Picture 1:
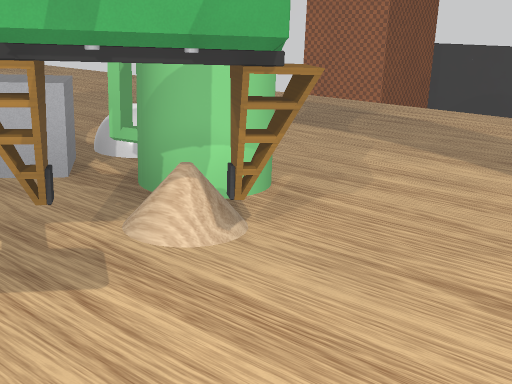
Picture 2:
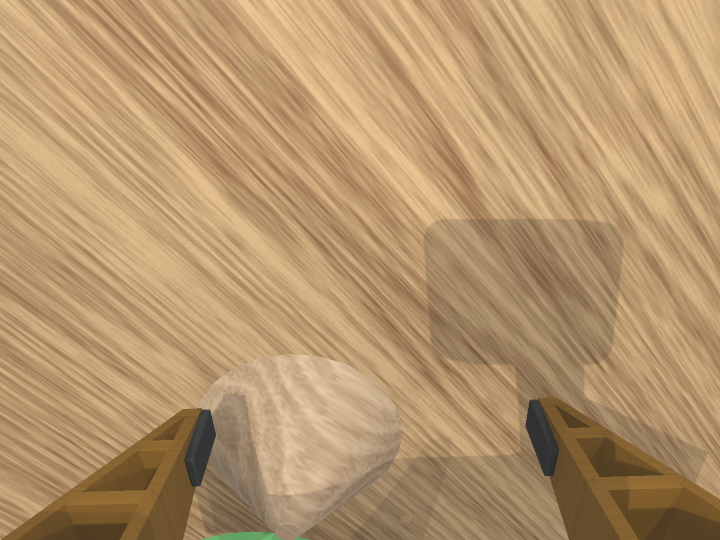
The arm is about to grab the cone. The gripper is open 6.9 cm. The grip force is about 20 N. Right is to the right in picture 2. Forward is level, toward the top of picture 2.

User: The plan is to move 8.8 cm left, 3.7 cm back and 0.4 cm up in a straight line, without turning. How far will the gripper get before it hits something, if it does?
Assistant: About 5.2 cm
